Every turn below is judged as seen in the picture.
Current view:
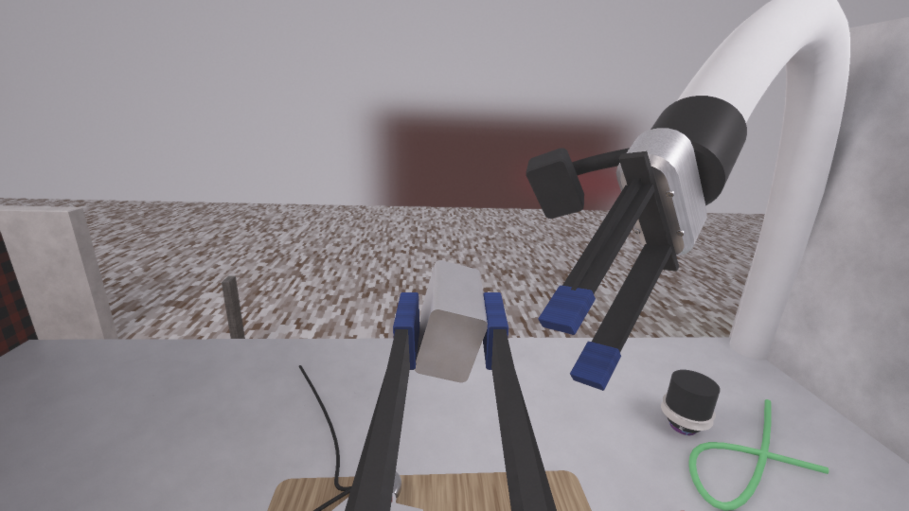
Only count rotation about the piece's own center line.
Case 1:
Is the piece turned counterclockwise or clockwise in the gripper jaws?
clockwise

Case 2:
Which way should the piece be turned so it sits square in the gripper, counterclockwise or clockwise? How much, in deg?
counterclockwise, 16 deg
